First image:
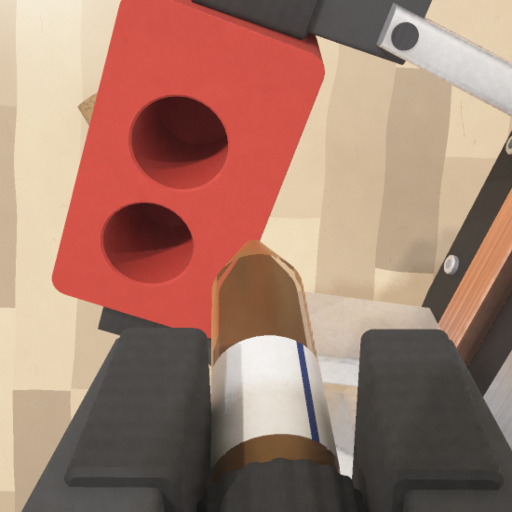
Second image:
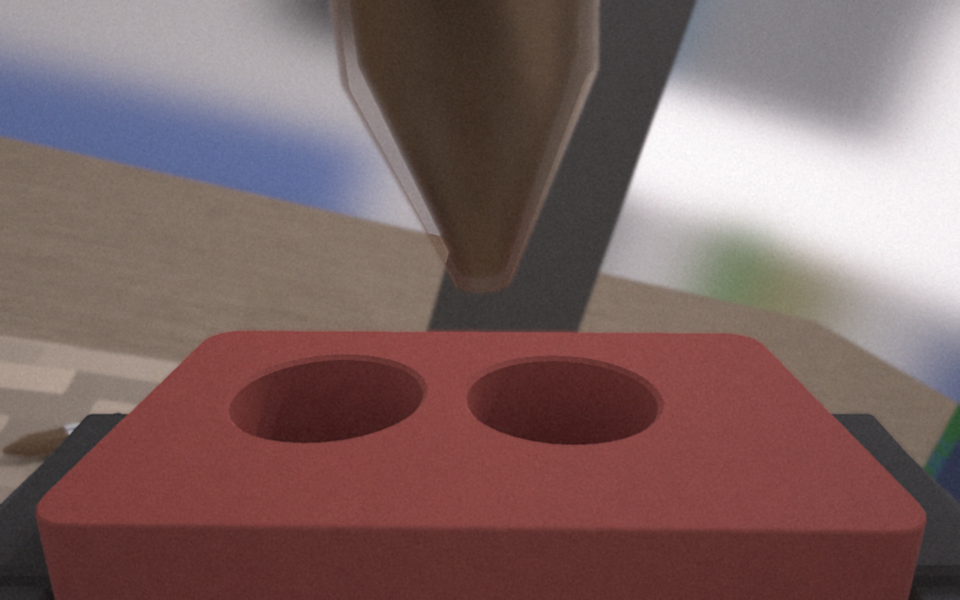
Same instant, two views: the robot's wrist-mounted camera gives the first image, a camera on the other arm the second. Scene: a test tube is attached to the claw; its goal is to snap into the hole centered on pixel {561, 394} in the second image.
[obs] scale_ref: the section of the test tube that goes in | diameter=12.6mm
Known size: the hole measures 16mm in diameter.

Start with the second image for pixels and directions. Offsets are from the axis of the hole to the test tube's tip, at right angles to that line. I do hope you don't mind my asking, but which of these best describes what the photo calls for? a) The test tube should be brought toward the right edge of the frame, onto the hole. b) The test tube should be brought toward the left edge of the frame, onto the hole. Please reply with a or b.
a

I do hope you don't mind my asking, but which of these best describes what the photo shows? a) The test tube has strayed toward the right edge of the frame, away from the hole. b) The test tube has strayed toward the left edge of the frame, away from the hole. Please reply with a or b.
b

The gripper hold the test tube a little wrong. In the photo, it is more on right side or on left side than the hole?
Left side

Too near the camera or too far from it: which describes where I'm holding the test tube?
Too near the camera.

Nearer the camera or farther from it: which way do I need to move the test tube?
Farther from it.

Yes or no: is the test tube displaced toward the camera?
Yes

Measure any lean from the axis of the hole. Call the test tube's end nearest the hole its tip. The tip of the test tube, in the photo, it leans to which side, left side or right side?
right

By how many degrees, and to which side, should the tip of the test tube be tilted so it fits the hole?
3° to the left

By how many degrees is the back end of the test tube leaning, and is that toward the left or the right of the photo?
3°, toward the left.

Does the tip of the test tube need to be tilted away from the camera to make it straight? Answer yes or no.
no

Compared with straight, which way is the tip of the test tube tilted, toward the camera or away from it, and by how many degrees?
Away from the camera, 7°

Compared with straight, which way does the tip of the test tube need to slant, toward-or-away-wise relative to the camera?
Toward the camera
